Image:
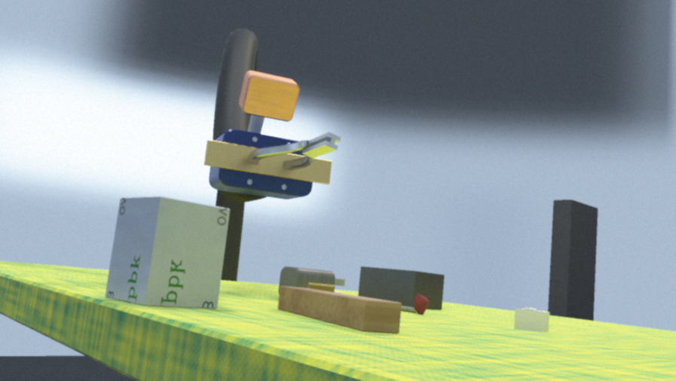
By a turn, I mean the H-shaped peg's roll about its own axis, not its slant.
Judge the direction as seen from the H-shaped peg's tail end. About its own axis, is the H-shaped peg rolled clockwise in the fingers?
No
